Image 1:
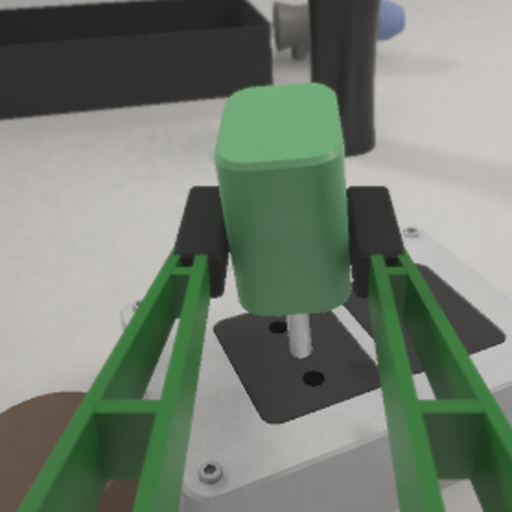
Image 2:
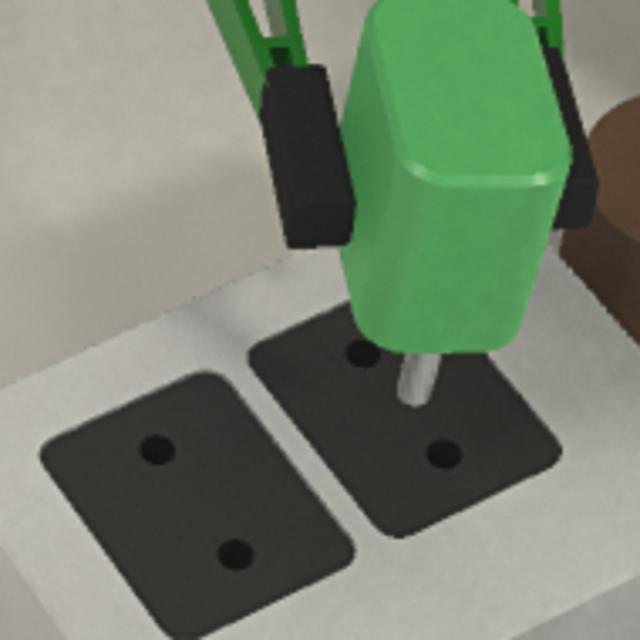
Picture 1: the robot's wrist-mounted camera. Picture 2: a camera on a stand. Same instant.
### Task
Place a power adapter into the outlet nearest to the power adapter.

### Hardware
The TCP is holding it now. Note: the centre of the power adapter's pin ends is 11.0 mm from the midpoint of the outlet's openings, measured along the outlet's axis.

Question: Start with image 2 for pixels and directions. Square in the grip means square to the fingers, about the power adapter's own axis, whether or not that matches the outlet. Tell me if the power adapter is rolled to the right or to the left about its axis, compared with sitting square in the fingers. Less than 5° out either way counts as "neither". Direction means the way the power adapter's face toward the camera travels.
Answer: neither
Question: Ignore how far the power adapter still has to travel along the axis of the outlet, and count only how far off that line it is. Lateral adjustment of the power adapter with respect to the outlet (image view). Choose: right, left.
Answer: Right
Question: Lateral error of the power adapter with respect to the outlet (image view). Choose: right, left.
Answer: Left
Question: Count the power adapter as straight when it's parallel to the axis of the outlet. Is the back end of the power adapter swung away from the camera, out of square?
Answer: Yes
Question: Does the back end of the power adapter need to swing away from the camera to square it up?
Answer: No
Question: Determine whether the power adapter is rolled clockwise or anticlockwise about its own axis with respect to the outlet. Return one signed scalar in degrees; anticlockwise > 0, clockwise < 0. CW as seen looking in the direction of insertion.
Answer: -25
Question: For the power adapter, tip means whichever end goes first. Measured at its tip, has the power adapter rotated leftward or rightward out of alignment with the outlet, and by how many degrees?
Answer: Leftward, 3°
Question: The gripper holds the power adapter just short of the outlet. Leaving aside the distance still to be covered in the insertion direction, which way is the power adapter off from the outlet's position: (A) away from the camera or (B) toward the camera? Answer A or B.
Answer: A
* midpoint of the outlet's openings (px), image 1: (295, 351)
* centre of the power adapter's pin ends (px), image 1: (300, 319)
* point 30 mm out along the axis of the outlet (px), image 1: (293, 239)
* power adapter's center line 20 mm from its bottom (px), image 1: (292, 244)
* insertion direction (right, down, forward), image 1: [0.02, 0.88, 0.48]
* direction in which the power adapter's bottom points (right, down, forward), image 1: [0.09, 0.84, 0.53]
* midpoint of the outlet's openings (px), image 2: (403, 403)
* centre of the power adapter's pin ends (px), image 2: (399, 339)
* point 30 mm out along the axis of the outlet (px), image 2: (430, 263)
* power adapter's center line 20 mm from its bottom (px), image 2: (426, 236)
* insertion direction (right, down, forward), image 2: [0.01, 0.62, 0.78]
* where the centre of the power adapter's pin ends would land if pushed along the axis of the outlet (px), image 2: (389, 389)
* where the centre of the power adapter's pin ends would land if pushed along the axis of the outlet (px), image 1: (301, 358)
